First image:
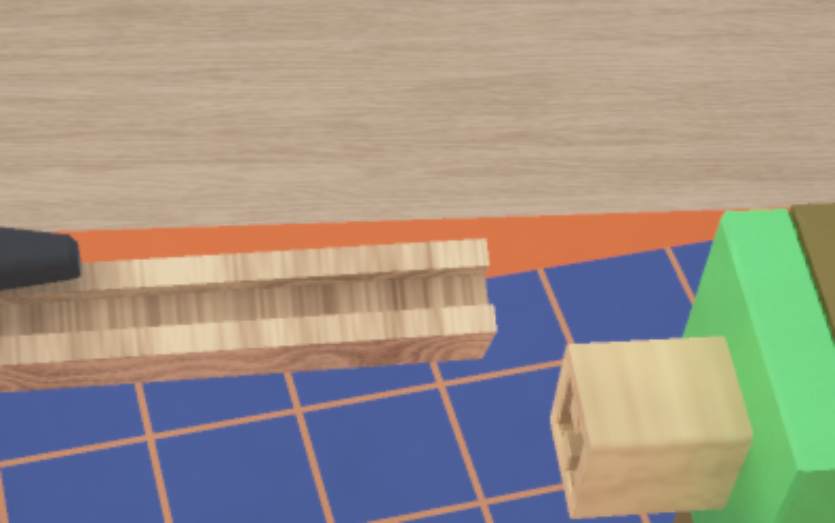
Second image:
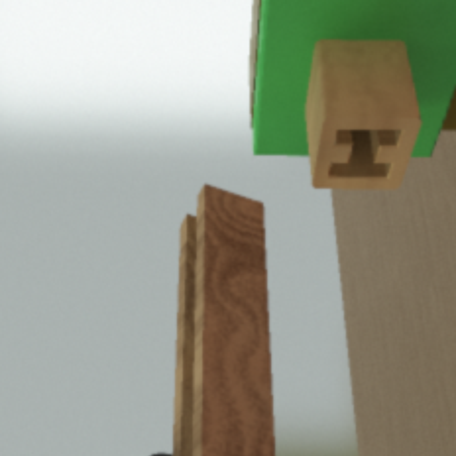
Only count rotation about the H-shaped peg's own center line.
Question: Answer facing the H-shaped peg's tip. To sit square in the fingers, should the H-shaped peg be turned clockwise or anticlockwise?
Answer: Clockwise
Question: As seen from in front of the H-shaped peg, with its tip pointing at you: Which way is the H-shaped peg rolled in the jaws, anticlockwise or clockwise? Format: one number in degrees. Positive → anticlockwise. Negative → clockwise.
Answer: 23
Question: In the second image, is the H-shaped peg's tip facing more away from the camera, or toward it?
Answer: Away
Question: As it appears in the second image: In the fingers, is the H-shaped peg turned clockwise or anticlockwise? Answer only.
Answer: Clockwise
